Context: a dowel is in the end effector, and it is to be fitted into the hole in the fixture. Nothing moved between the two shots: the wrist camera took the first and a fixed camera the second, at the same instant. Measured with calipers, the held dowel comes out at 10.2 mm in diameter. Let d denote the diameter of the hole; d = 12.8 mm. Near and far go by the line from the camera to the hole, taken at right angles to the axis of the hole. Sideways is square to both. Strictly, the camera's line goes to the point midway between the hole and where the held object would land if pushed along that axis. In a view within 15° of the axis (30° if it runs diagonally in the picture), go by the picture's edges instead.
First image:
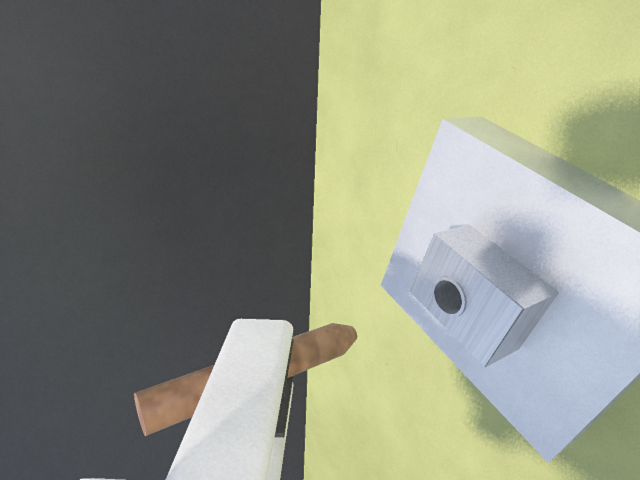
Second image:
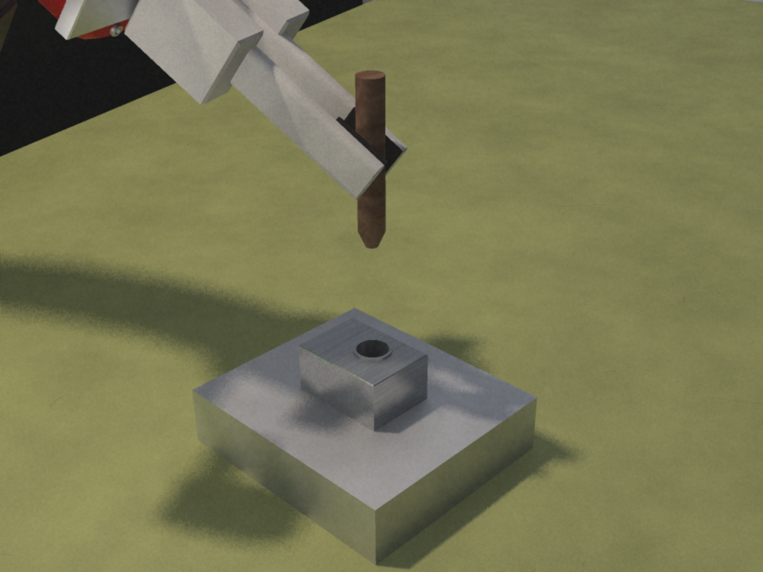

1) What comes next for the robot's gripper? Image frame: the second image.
It's lined up and straight, so push it straight in.
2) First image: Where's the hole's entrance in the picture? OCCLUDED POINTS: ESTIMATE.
(447, 297)
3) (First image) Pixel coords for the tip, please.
(352, 333)
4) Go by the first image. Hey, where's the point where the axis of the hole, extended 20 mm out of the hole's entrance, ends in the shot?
(408, 312)
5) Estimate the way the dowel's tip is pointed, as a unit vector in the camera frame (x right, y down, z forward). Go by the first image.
[0.83, -0.19, 0.53]
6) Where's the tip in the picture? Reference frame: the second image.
(371, 245)
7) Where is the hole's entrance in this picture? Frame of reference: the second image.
(372, 348)
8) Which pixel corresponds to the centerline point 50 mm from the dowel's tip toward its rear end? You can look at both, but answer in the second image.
(370, 113)
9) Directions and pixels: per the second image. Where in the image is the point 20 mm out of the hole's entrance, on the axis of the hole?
(372, 303)
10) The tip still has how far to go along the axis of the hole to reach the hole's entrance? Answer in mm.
44.0 mm
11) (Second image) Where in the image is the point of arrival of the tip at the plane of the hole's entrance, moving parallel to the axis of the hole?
(372, 348)
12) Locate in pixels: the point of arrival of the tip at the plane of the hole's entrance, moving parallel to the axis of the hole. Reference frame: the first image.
(447, 297)
